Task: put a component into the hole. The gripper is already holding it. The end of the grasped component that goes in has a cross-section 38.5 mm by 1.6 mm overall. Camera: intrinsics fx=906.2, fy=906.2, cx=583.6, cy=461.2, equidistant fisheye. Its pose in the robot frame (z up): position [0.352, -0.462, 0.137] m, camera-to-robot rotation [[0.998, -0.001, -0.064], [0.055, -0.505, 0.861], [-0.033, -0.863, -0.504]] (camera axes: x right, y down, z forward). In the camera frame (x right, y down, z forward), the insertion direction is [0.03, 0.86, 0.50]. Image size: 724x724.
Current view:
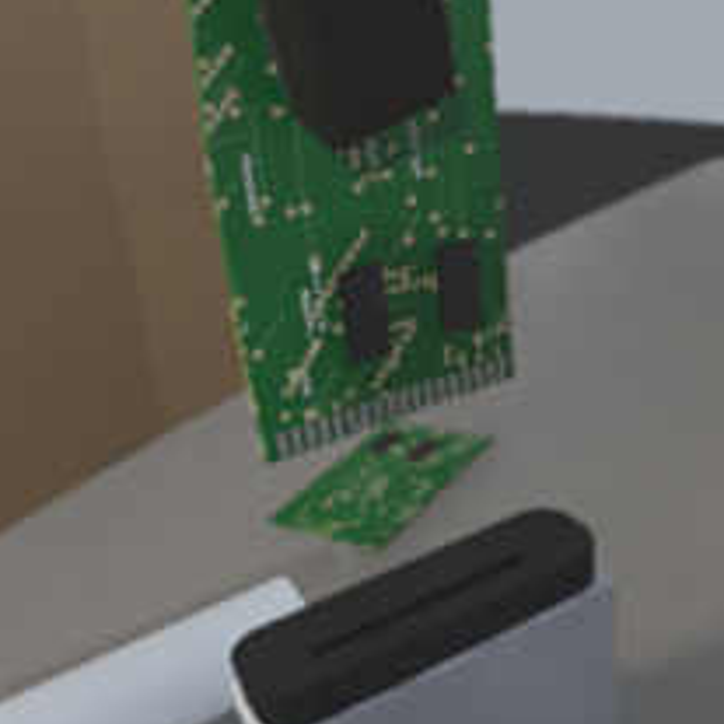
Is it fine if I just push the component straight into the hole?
Yes. It's lined up and straight, so slide it straight in.
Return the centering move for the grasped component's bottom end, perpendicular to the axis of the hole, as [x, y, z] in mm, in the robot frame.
[0.1, 0.0, 0.0]
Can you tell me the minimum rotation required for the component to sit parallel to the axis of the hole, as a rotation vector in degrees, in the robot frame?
[0, 0, 0]
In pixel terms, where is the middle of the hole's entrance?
(425, 600)
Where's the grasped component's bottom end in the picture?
(395, 416)
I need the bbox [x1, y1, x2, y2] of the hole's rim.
[310, 550, 531, 655]
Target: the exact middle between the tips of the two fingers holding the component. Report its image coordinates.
(342, 84)
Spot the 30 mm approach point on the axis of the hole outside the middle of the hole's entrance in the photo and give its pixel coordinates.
(398, 430)
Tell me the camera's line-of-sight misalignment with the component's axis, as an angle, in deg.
64
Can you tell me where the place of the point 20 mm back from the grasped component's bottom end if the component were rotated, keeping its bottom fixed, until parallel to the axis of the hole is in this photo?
(376, 278)
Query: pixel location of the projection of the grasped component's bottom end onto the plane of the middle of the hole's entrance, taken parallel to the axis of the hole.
(424, 600)
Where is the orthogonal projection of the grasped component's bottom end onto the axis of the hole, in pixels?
(396, 416)
